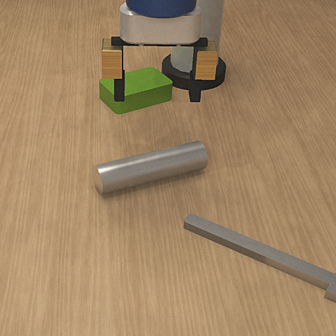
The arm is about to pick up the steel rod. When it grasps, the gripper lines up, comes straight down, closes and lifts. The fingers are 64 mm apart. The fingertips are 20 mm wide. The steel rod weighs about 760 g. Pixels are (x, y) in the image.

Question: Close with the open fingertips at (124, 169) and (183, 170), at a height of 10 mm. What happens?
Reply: A finger hits the steel rod on the way in.
